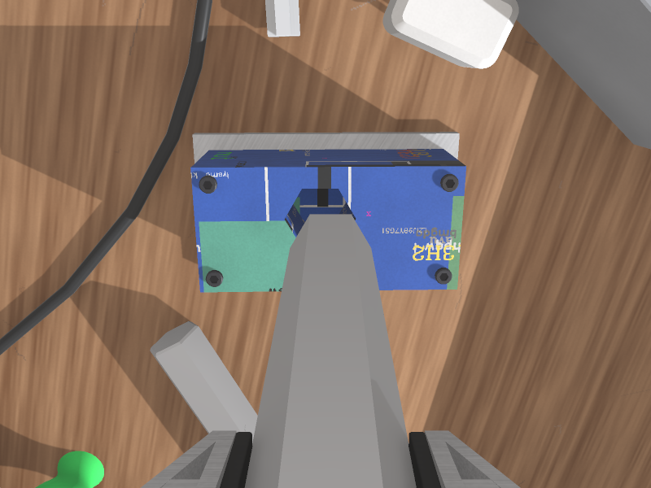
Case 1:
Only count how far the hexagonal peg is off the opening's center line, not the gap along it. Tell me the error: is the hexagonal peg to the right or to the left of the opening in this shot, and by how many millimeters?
To the right, 2.6 millimeters
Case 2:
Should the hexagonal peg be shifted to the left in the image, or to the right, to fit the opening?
It should be shifted to the left.
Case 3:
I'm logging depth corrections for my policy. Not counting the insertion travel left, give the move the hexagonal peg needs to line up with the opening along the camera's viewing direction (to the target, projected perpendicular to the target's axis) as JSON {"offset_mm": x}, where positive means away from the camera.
{"offset_mm": -0.9}
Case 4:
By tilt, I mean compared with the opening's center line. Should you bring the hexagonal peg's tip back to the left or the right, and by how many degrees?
The left, 2°
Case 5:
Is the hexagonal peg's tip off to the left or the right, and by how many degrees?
The right, 2°
